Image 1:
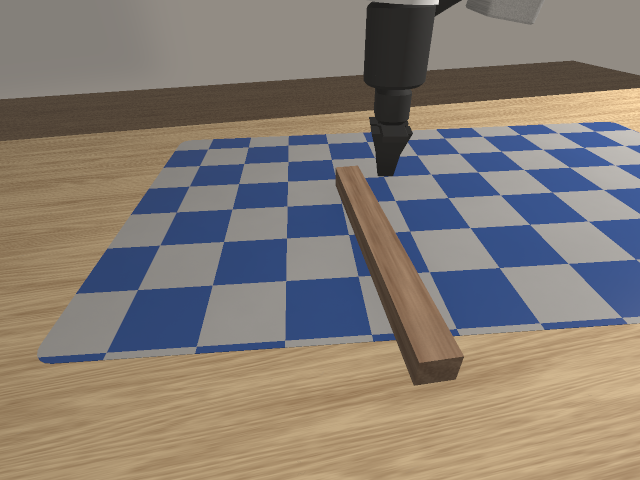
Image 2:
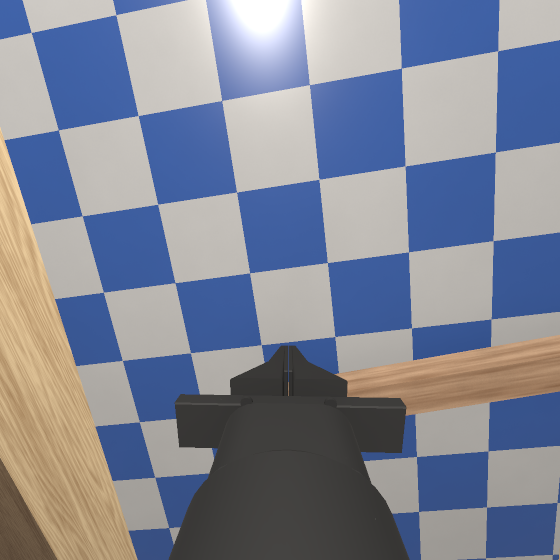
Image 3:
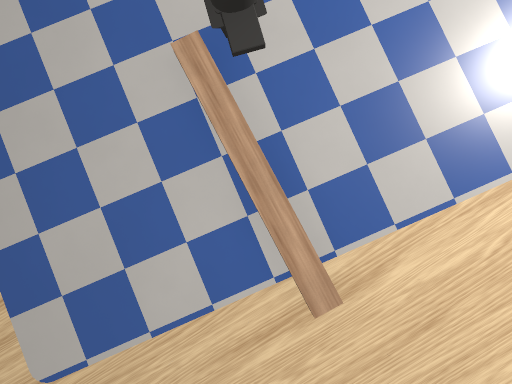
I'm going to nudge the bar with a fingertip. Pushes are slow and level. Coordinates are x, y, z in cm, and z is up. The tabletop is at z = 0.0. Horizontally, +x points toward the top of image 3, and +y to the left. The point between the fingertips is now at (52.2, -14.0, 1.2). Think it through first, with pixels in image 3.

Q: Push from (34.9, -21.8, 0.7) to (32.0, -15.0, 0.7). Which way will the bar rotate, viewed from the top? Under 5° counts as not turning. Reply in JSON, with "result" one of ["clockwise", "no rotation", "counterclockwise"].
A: Center of mass: (254, 171)
Path: (334, 246) to (246, 284)
Looking along the push, its line passes 7.9 cm left of the center of mass.
Pushing on the left turns it clockwise.
Answer: {"result": "clockwise"}
